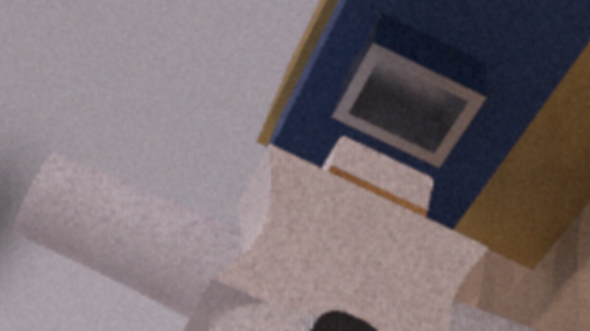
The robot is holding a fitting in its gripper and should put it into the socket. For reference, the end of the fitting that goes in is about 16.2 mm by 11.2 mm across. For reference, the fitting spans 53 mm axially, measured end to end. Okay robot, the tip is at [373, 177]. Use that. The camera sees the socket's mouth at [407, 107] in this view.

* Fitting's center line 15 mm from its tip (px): [353, 245]
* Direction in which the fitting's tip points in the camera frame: [0.24, -0.65, 0.72]
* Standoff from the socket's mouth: 26 mm
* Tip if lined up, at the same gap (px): [393, 190]
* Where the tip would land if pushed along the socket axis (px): [390, 95]
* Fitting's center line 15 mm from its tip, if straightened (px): [361, 236]
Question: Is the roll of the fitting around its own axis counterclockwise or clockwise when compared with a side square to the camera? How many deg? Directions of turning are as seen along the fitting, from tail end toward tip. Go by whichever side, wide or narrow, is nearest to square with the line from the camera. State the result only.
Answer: Clockwise, 13°
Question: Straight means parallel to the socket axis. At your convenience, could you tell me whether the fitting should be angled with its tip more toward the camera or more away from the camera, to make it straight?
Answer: Away
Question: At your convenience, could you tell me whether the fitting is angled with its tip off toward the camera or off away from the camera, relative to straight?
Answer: Toward
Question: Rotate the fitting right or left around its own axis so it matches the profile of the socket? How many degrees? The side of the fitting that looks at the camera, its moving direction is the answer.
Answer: 0°
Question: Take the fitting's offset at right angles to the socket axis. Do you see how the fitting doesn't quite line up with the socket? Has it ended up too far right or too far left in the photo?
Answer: It's ended up too far left.
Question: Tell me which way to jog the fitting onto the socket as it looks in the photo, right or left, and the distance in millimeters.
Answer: Right, 4 millimeters
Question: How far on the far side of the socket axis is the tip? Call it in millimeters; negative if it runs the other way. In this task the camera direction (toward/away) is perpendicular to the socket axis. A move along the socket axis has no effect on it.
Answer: -2
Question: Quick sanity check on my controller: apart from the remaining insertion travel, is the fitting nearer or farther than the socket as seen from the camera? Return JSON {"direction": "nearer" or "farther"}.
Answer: {"direction": "nearer"}
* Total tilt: 10°
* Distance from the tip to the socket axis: 4 mm
